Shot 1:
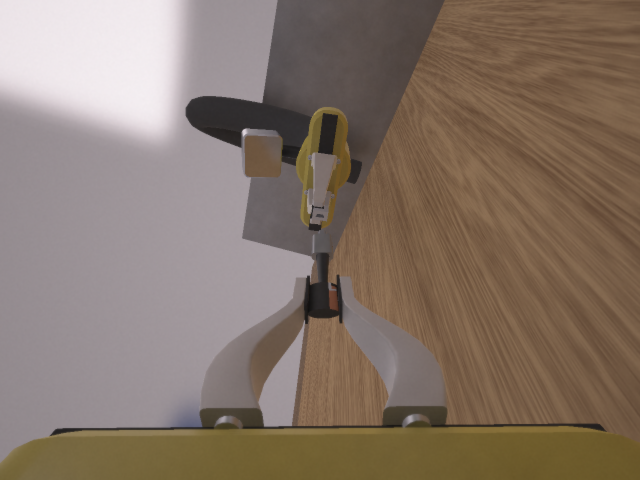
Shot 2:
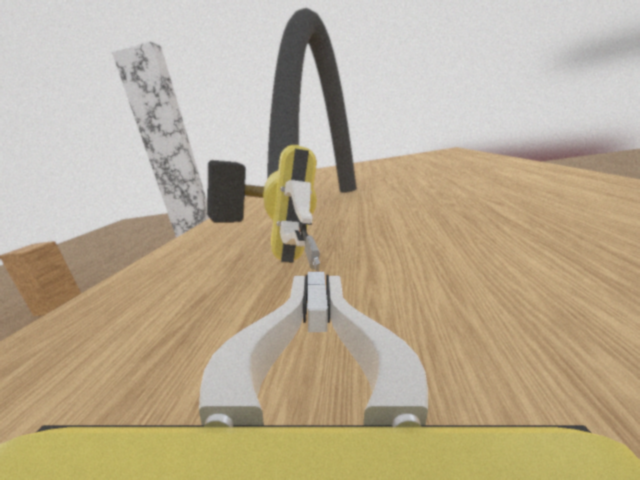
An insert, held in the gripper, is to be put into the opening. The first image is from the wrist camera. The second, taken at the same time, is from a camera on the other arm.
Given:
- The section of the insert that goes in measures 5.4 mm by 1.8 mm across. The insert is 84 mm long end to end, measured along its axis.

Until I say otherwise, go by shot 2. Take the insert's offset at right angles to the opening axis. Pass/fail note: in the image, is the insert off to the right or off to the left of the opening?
Off to the right
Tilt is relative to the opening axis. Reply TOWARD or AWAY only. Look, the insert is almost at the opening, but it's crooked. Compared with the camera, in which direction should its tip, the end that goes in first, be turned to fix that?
AWAY
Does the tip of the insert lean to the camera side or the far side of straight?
It leans to the camera side, by 2°.
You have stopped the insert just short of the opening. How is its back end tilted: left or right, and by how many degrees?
Left, 8°
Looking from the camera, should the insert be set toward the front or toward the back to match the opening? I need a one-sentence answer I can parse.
It should be set toward the front.
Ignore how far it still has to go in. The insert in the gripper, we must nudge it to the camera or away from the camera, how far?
To the camera, 2.5 mm.
